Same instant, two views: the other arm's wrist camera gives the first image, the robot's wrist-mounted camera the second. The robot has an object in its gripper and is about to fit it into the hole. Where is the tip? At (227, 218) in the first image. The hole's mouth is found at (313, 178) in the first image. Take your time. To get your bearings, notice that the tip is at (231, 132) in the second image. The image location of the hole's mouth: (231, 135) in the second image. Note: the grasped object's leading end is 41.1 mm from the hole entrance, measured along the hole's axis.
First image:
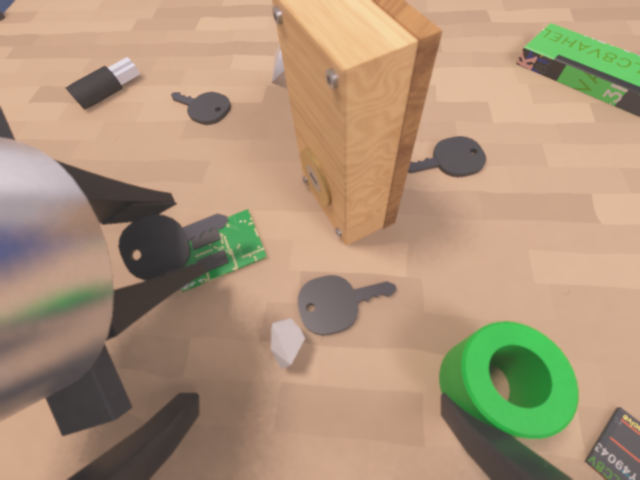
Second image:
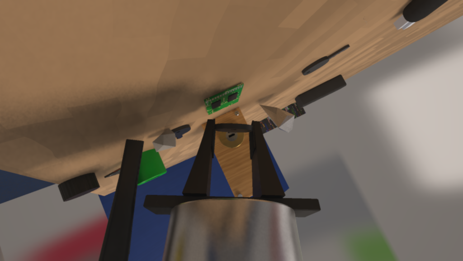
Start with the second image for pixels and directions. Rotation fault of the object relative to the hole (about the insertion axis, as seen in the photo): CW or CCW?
CW

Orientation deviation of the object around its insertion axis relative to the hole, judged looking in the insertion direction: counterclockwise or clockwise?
clockwise

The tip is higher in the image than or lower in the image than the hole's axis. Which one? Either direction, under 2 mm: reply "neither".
neither

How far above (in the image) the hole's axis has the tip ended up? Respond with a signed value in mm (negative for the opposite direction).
-0.7

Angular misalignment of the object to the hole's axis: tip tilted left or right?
Left

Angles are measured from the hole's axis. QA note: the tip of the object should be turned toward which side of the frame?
Right

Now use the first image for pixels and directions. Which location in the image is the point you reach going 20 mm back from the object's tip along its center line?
(181, 236)

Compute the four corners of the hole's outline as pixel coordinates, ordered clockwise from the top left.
(309, 171), (317, 182), (317, 185), (310, 175)

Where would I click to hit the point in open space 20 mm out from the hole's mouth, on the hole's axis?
(272, 197)

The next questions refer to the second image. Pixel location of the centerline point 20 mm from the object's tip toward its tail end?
(232, 129)

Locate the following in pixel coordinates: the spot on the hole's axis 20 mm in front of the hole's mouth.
(231, 133)

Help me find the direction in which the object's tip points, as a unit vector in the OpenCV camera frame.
[-0.04, 0.09, 0.99]

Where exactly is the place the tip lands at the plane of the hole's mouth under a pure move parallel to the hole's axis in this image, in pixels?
(231, 135)

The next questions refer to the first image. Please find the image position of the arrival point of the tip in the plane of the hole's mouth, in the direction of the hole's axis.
(314, 179)

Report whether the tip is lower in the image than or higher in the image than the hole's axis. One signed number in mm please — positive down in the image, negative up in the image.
+0.3
